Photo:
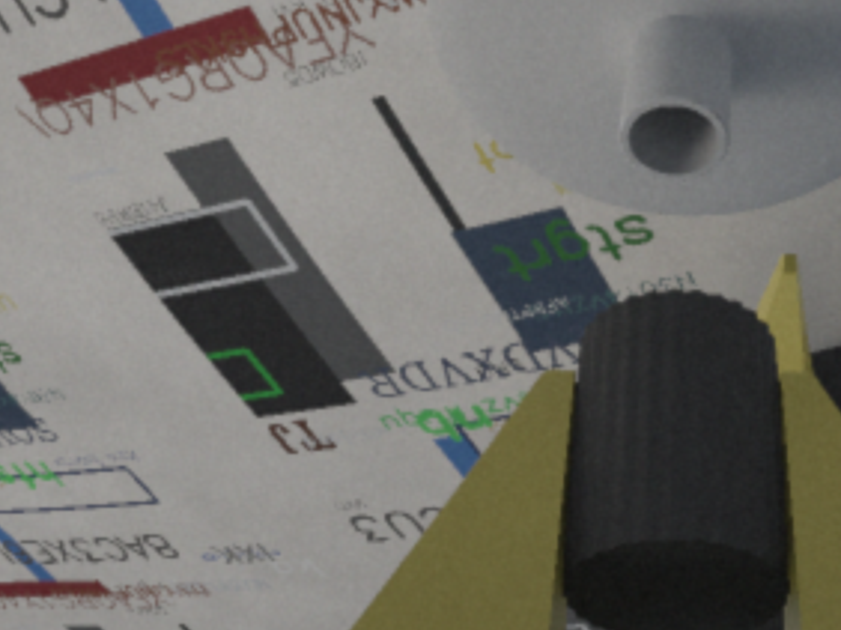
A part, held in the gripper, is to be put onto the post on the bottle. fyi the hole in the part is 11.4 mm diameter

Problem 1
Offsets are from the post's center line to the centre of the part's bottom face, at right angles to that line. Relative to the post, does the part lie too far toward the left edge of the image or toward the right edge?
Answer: It lies too far toward the right edge.
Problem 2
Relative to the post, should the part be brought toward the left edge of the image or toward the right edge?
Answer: It should be brought toward the left edge.
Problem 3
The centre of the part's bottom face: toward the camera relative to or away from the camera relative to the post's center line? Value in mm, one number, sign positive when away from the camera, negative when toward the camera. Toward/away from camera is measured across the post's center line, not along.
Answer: -3
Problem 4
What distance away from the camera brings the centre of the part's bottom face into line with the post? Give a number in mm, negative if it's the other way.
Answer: +3
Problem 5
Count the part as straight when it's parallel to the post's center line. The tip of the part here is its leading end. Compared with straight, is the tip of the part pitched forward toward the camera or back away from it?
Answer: The tip is pitched forward toward the camera.
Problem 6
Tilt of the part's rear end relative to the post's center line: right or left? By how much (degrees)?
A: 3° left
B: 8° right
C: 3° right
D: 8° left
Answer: C
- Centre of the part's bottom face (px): (677, 352)
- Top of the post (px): (673, 140)
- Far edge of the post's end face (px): (670, 181)
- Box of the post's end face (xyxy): [618, 97, 728, 181]
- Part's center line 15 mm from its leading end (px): (676, 509)
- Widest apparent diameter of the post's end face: 110 px
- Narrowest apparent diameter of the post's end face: 84 px
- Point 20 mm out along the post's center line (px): (660, 287)
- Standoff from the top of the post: 30 mm
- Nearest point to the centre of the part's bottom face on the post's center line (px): (653, 375)
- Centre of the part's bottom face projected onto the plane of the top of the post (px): (694, 117)
